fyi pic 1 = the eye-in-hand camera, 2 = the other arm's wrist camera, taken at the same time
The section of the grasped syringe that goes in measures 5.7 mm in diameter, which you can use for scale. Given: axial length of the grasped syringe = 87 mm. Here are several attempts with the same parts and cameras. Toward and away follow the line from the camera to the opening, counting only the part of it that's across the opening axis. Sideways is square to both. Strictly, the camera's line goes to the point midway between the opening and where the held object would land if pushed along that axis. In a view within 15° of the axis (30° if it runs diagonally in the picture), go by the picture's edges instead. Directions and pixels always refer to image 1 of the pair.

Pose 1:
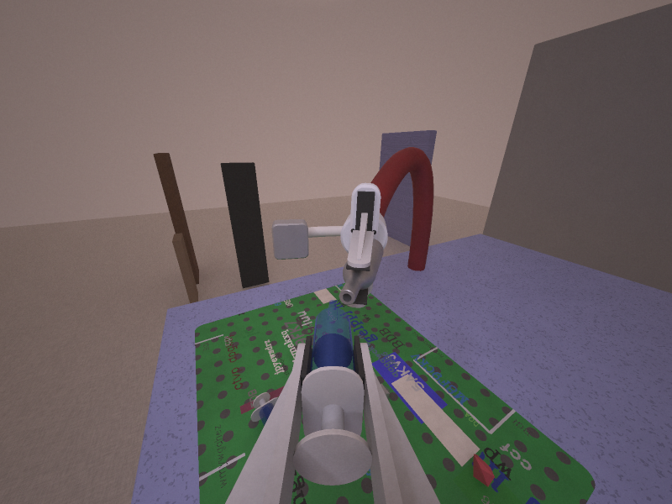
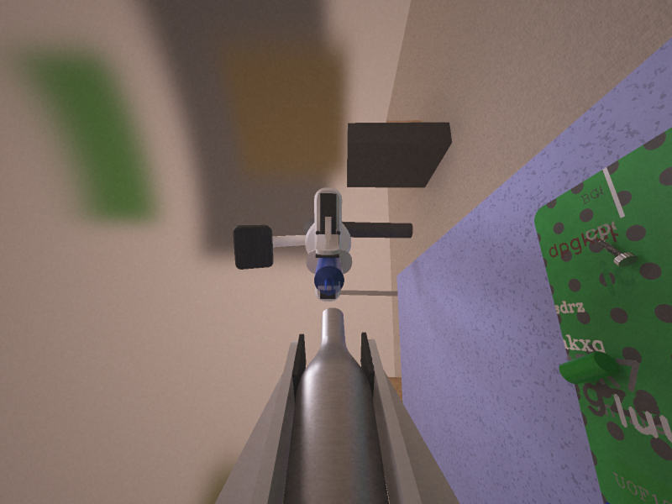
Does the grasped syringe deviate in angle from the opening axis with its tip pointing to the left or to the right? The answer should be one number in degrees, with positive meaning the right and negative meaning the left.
-16
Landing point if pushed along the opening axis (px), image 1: (337, 293)
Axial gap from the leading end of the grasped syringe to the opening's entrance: 12 mm

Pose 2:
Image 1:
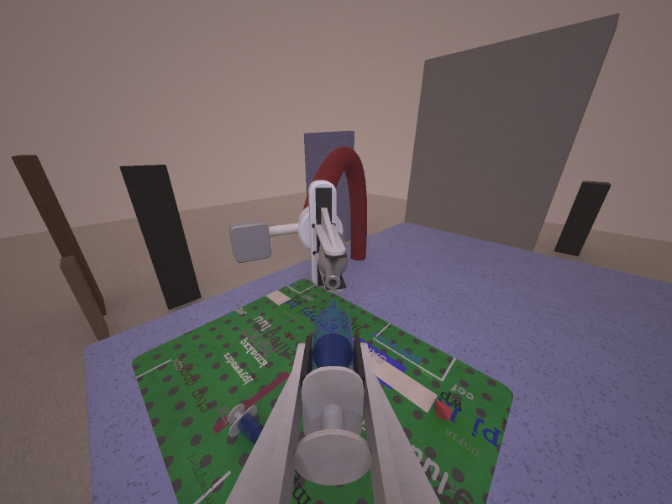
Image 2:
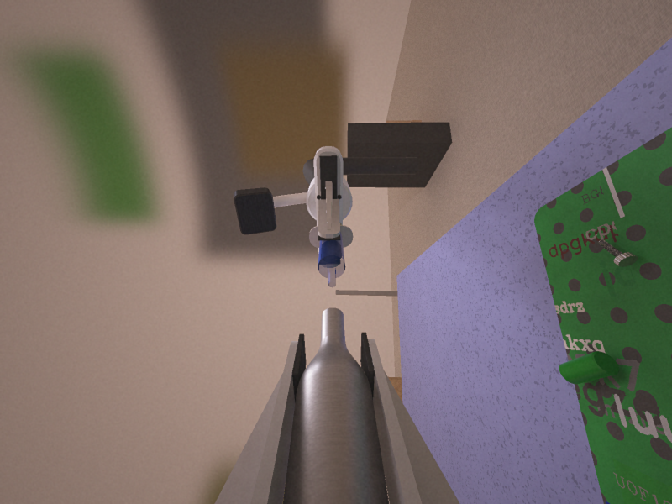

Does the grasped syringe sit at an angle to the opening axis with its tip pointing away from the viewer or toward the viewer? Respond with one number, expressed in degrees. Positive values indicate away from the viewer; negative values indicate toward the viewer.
0

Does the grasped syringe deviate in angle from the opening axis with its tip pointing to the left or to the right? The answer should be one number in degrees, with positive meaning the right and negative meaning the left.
0
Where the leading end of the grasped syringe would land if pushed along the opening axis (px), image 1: (332, 283)
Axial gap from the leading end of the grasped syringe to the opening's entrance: 27 mm

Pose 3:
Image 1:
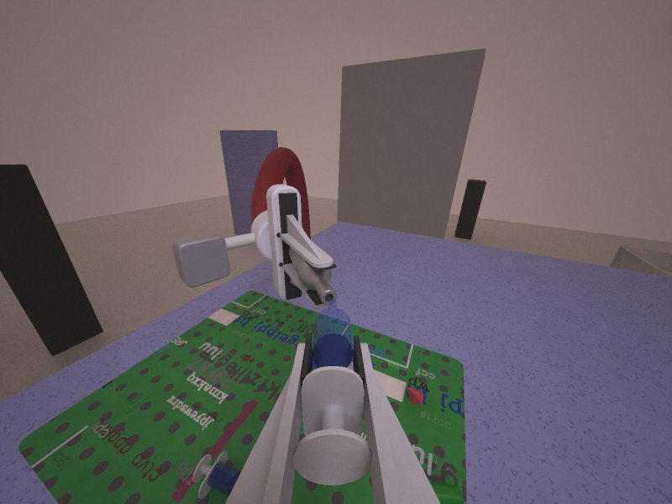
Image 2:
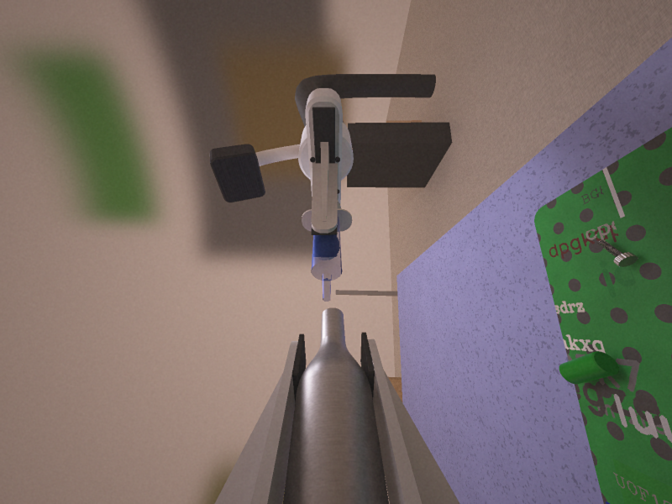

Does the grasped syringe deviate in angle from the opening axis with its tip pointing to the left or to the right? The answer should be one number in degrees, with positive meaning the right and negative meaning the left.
+16
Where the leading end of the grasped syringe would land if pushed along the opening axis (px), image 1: (327, 293)
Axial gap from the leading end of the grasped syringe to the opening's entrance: 12 mm

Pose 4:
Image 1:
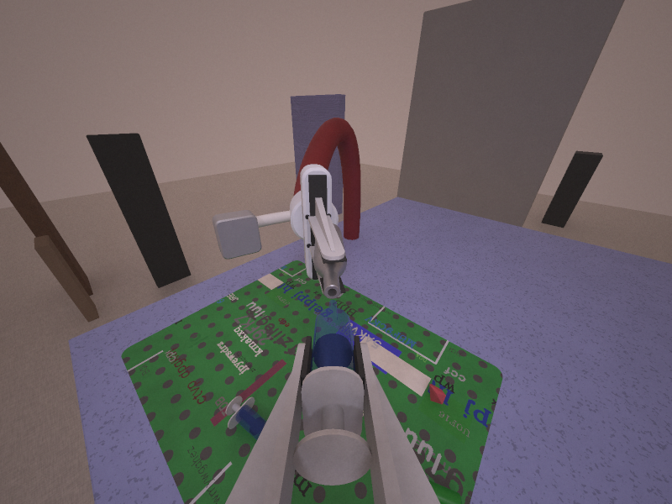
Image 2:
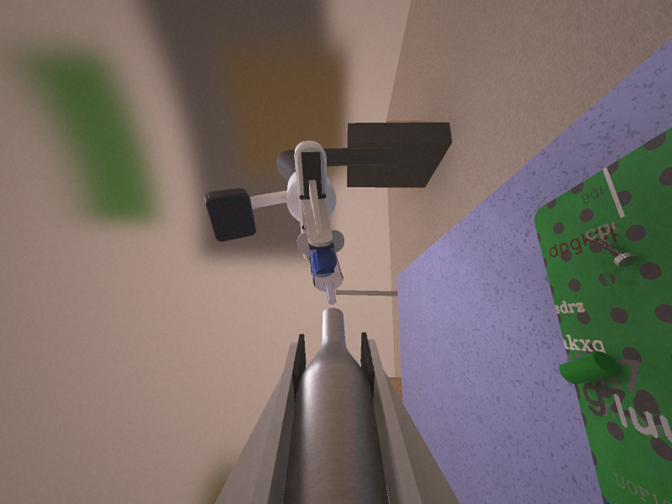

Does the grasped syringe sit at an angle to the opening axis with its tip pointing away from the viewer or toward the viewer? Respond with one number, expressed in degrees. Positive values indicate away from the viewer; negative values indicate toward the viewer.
+7

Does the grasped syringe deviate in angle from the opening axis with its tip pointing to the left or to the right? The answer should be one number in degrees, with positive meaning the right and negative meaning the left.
+2
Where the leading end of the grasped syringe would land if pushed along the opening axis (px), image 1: (332, 292)
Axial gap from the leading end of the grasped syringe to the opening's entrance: 11 mm
